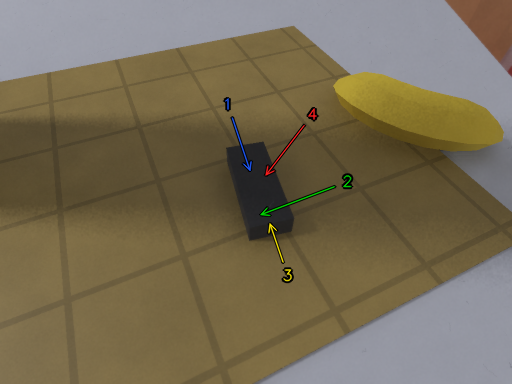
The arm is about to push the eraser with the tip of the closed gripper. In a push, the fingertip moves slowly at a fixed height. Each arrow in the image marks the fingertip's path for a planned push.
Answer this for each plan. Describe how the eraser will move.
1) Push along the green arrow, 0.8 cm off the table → It slides, and turns clockwise by about 35° (seen from above).
